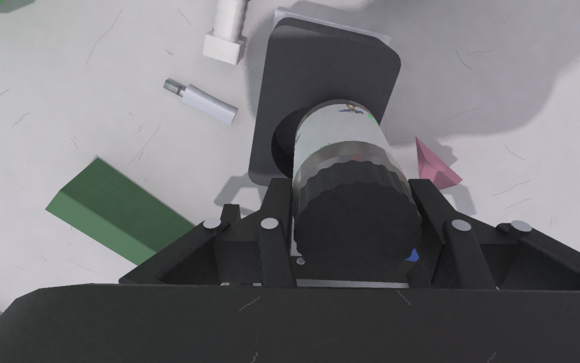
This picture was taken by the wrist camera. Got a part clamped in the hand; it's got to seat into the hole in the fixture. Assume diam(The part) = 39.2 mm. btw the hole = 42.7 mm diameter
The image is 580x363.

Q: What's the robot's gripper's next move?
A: Move the part 11 mm left and 4 mm to the far side. Then guide it straight in.
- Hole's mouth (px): (314, 148)
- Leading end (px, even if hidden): (336, 138)
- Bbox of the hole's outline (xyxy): [271, 106, 358, 185]
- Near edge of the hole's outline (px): (308, 106)
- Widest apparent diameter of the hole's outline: 88 px
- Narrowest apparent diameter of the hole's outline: 79 px
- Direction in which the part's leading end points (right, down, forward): [0.03, -0.52, 0.85]
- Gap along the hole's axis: 2 mm
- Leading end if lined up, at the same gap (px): (314, 150)
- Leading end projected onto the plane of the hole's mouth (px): (336, 137)
